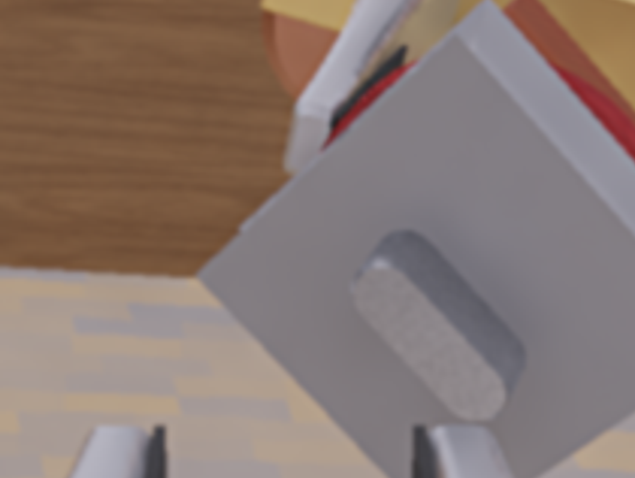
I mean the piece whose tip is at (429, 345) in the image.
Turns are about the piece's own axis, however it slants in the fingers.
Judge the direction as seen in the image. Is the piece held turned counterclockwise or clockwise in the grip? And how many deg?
Clockwise, 32 degrees
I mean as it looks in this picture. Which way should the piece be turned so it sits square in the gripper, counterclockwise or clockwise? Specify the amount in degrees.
Counterclockwise, 32 degrees
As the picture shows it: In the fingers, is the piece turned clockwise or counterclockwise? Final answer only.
Clockwise
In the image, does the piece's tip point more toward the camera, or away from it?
Toward
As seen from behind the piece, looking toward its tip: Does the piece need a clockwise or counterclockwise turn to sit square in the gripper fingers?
Clockwise
